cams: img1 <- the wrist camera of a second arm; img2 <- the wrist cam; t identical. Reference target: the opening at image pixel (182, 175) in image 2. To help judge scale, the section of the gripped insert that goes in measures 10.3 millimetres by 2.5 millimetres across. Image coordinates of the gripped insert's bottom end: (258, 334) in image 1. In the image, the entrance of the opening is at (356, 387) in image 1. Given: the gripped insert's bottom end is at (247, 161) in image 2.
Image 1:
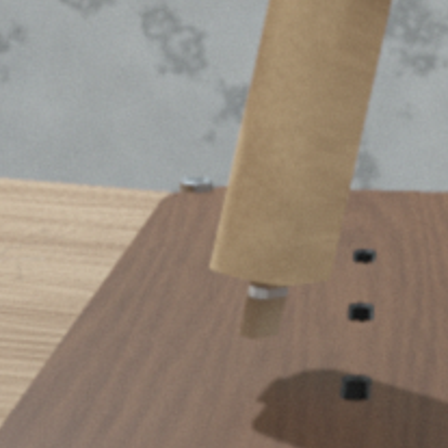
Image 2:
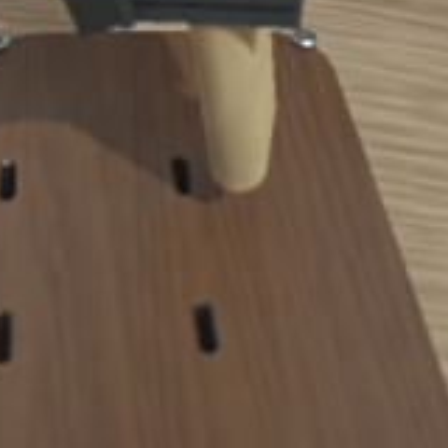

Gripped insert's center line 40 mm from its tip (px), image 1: (325, 32)
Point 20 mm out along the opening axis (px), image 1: (359, 236)
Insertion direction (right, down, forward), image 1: [-0.05, 0.98, 0.19]
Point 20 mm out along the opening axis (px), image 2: (187, 101)
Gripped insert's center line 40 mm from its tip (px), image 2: (231, 19)
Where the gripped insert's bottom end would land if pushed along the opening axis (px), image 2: (244, 181)
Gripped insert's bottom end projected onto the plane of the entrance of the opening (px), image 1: (258, 379)

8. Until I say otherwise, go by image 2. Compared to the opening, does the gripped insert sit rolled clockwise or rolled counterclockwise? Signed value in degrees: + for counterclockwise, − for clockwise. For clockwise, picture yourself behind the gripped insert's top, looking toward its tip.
-16

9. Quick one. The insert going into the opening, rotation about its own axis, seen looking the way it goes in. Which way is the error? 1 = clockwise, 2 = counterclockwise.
1

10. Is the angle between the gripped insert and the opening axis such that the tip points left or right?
Right

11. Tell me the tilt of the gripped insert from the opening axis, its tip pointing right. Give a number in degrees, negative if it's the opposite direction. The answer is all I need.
9

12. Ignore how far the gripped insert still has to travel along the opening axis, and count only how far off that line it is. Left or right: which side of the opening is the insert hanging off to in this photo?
right

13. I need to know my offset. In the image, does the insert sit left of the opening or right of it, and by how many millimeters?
Right of it, 13.0 mm

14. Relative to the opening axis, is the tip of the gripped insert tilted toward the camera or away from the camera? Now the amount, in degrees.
Away, 10°

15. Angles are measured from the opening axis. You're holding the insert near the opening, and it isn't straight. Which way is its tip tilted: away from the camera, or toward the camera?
away

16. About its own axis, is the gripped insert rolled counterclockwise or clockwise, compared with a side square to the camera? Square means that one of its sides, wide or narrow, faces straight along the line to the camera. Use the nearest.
Clockwise
